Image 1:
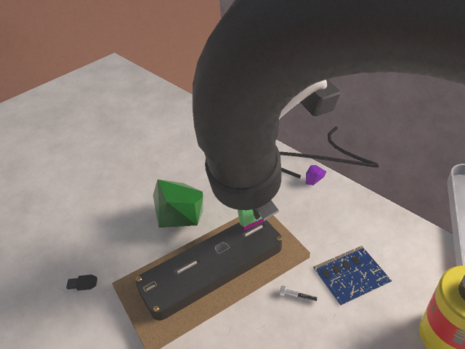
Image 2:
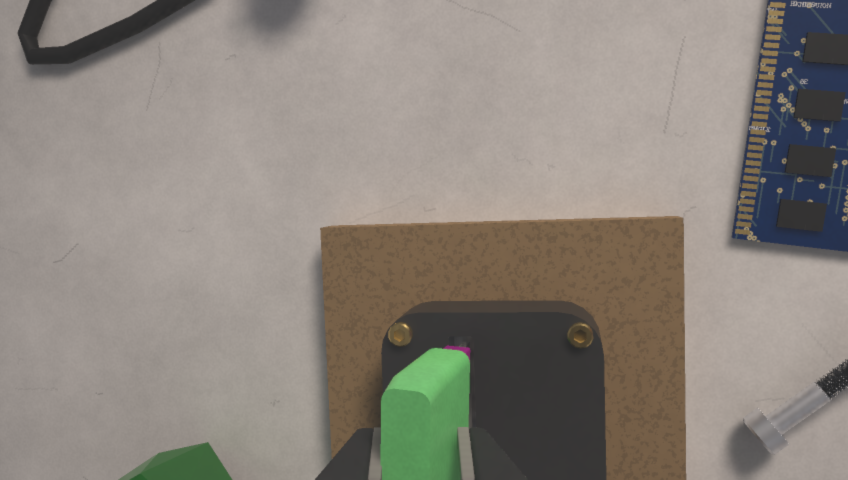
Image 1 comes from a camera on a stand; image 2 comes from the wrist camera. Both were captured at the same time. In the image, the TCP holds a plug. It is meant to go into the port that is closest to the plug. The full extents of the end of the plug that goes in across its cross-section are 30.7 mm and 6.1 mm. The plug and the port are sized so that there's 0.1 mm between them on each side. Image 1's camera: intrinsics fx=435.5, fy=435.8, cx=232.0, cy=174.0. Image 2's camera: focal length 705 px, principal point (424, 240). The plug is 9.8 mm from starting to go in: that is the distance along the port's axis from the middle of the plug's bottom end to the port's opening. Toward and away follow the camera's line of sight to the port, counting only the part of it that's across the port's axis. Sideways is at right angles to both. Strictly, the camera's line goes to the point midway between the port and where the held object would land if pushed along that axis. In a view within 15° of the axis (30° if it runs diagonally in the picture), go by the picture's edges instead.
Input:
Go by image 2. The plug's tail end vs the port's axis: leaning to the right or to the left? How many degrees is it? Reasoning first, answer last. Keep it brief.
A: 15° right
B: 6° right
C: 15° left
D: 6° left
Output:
Leading end at (456, 409)
30 mm back along its center line: (415, 457)
If it were straight, that would be at (433, 458)
The difference has a component of 16.5 px to the left
At about 5.12 px/mm, that's 16.5 / 5.12 = 3.2 mm
Its tail end leans asin(3.2 / 30) = 6° that way, so its leading end points to the right
So: D

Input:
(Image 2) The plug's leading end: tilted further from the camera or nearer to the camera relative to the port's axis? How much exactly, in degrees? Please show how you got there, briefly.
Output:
Leading end at (456, 409)
30 mm back along its center line: (415, 457)
If it were straight, that would be at (433, 458)
The difference has a component of 8.5 px further from the camera
At about 4.77 px/mm, that's 8.5 / 4.77 = 1.8 mm
Its tail end leans asin(1.8 / 30) = 3° that way, so its leading end points nearer to the camera
So: Nearer, 3°

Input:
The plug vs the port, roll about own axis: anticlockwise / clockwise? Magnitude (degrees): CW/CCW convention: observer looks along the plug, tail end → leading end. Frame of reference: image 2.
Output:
Clockwise, 3°
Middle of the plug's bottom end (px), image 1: (253, 224)
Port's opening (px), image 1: (253, 229)
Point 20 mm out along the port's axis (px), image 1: (253, 218)
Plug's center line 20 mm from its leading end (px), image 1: (252, 212)
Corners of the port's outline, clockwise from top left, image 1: (241, 233), (262, 222), (265, 225), (244, 237)
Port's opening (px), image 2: (462, 397)
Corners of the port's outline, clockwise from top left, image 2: (448, 336), (473, 336), (477, 457), (452, 456)
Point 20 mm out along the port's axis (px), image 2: (449, 424)
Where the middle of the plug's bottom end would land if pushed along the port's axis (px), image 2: (462, 397)
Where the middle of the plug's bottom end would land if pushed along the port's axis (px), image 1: (254, 229)

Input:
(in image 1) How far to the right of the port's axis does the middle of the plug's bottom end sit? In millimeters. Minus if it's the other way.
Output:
0.0

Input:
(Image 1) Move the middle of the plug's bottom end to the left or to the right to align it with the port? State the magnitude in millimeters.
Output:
0.0 mm

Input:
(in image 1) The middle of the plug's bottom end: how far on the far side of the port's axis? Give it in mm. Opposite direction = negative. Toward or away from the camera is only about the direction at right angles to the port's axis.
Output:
0.0

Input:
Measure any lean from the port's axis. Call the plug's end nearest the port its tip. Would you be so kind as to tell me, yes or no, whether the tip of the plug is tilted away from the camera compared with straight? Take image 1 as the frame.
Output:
No

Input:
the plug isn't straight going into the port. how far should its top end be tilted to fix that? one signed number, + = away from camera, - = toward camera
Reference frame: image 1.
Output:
-6°
